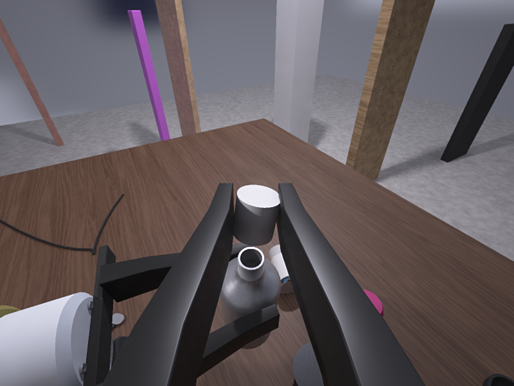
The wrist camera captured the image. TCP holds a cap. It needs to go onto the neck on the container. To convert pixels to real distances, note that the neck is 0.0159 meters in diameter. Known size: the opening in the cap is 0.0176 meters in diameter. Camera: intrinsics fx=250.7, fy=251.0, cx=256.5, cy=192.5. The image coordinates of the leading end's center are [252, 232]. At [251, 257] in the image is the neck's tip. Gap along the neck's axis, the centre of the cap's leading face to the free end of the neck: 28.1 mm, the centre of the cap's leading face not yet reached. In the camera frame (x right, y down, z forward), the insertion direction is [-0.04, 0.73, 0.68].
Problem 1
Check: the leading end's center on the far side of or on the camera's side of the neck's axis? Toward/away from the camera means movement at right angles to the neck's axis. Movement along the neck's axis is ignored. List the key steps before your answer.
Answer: Leading end at [252, 232], neck at [251, 257]
Gap along the axis ≈ 28.1 mm
Pushed straight on, it lands at [251, 262]
Its miss has a component of 5.1 px towards the camera
Scale that way ≈ 1.52 px/mm
Offset = 5.1 / 1.52 = 3.4 mm
Final answer: Camera's side

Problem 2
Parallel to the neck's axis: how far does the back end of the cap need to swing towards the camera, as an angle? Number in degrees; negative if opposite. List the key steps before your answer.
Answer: If it were straight, the cap would be seen about 38° from end-on
It's seen about 53° from end-on
Its back end leans 53 - 38 = 15° away from the camera, so its leading end points towards the camera
Final answer: 15

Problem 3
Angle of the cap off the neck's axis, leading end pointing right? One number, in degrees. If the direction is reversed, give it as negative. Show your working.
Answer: Leading end at [252, 232]
20 mm back along its center line: [258, 198]
If it were straight, that would be at [253, 204]
The difference has a component of 4.6 px right
At about 2.21 px/mm, that's 4.6 / 2.21 = 2.1 mm
Its back end leans asin(2.1 / 20) = 6° that way, so its leading end points left
Final answer: -6

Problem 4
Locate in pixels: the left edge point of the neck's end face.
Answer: [237, 257]

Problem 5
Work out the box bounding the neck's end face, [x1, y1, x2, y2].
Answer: [237, 246, 264, 270]

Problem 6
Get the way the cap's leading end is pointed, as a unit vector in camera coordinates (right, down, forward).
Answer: [-0.15, 0.87, 0.47]

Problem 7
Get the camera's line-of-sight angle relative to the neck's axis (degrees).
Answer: 32
